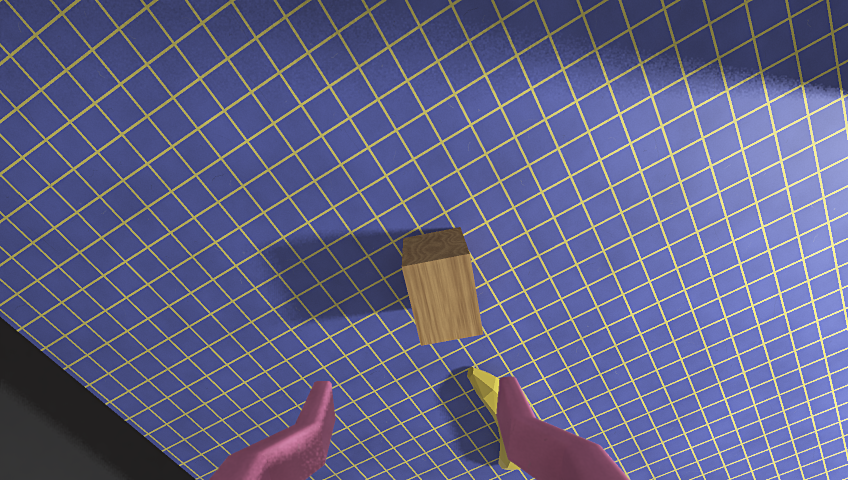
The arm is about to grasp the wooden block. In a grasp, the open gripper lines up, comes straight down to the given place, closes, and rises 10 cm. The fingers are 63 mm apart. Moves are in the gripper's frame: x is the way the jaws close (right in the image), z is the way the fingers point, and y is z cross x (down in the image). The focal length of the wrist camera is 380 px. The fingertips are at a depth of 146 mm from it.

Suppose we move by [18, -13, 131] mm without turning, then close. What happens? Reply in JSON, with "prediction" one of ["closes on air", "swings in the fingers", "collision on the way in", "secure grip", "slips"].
{"prediction": "slips"}

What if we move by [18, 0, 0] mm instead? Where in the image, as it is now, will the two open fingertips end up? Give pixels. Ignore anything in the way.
[380, 400] and [543, 396]

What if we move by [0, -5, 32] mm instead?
[345, 340] and [483, 337]

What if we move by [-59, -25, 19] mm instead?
[187, 320] and [346, 317]

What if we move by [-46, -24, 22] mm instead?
[224, 319] and [378, 316]
